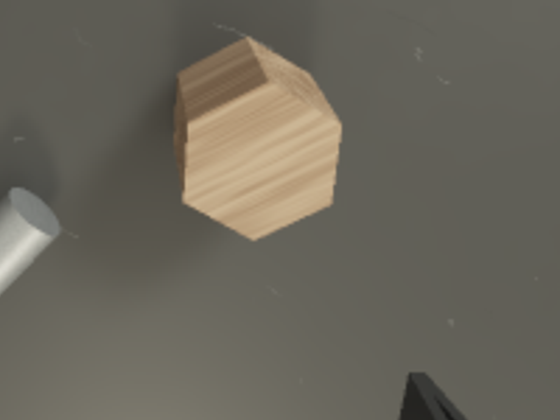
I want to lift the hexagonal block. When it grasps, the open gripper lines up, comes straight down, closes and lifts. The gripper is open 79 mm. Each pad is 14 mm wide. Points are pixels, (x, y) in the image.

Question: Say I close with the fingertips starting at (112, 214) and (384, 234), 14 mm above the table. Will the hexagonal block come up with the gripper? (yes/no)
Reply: no
